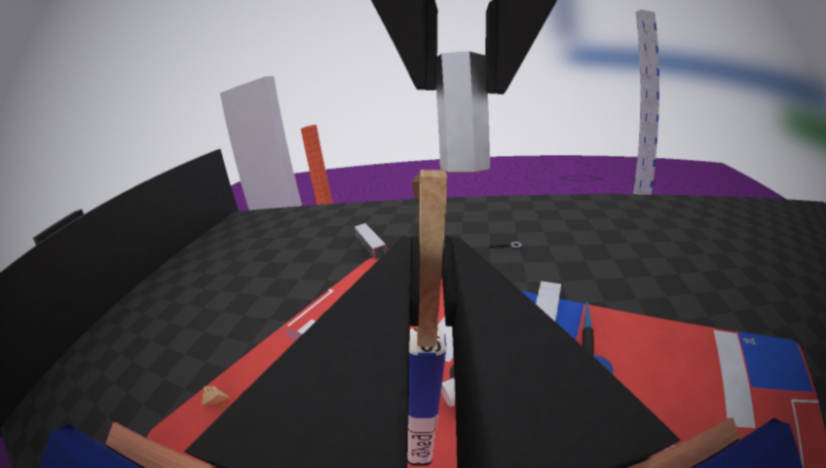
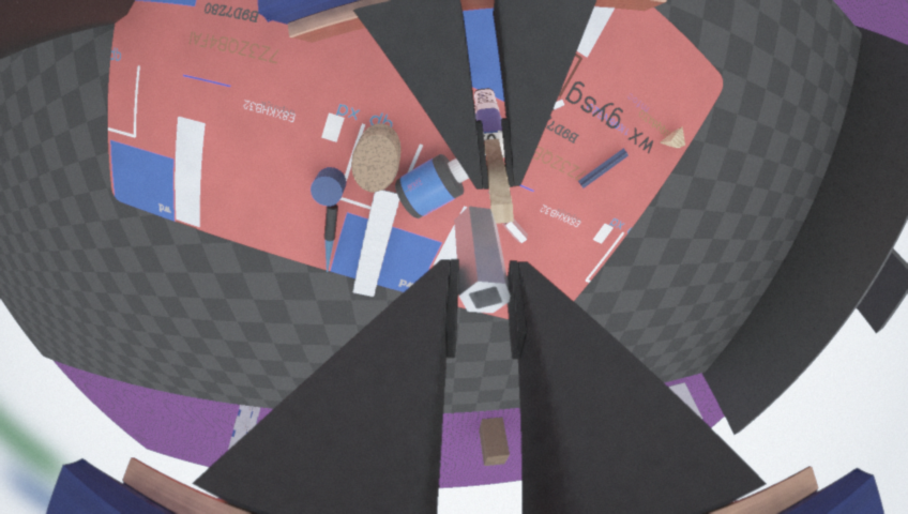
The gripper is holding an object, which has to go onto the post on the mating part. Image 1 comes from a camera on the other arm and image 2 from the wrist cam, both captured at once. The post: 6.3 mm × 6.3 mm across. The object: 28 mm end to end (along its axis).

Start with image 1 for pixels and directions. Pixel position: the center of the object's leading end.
(464, 169)

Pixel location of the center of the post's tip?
(433, 173)

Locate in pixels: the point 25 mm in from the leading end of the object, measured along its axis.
(460, 69)

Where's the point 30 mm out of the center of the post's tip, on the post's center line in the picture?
(436, 49)

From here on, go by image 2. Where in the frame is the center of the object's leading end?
(475, 221)

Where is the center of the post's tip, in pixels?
(502, 213)

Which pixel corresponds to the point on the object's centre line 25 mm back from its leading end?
(484, 286)

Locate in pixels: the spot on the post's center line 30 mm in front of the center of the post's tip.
(511, 285)

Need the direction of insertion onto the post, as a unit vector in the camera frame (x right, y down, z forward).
[0.04, -0.63, 0.78]

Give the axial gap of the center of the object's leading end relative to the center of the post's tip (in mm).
1 mm

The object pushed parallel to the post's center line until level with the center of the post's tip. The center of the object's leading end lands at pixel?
(475, 220)

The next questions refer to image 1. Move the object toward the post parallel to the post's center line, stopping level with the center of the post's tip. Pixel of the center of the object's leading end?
(464, 172)

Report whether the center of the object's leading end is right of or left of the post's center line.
right

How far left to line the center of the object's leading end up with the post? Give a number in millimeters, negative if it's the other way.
8

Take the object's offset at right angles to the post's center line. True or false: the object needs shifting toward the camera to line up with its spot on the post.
True

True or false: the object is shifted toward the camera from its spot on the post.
False

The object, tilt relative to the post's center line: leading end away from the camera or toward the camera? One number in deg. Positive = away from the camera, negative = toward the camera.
-6

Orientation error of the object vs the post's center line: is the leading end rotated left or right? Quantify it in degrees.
right, 5°

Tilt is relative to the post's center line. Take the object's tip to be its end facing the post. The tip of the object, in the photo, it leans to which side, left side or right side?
right

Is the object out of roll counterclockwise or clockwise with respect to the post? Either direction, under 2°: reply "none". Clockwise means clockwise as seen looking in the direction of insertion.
counterclockwise
